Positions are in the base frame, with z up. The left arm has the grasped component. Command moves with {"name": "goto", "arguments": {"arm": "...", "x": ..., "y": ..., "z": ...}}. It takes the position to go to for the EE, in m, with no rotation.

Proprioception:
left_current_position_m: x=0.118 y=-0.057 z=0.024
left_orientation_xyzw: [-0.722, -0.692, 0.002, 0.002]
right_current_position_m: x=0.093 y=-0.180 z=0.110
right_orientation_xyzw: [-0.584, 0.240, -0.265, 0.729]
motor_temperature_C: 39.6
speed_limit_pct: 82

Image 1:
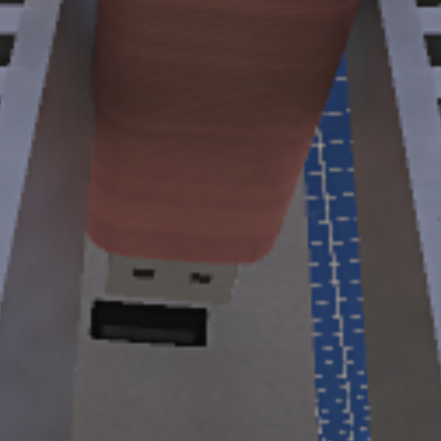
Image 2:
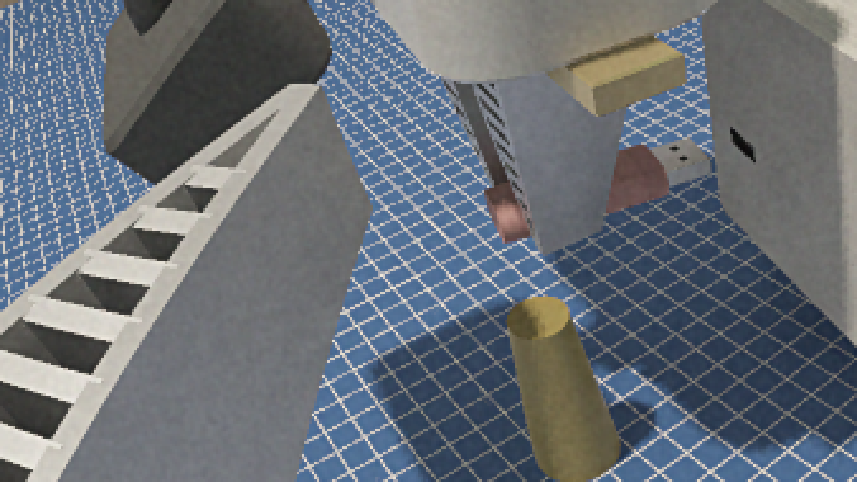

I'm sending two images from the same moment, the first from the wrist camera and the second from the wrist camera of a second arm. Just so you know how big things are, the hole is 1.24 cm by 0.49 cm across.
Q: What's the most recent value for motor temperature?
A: 39.6 C
